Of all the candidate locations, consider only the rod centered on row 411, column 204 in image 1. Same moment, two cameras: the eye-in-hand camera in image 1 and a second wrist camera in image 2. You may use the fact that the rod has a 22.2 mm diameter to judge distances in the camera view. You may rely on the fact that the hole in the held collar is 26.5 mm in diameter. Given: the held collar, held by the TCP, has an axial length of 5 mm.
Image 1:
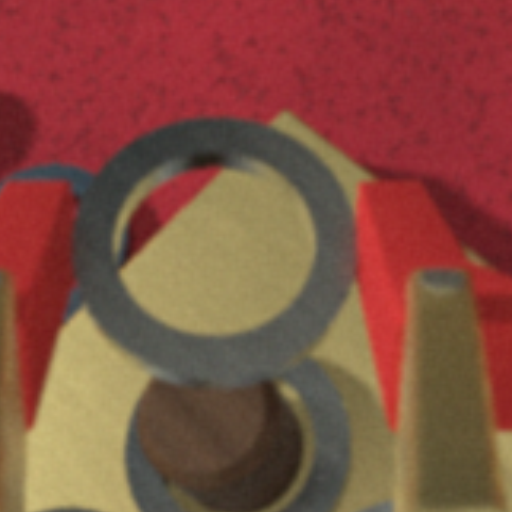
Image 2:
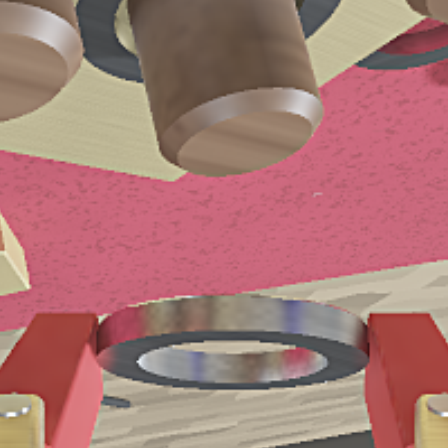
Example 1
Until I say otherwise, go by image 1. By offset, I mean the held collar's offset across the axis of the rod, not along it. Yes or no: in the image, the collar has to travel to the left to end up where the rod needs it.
Yes

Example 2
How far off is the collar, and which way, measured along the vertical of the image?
16 mm toward the top

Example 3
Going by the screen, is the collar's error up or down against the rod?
The error is up on the screen.

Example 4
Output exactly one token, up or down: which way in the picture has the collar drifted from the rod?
up

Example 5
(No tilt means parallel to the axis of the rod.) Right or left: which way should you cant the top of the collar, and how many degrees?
Left, 13 degrees

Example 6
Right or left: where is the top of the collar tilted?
right
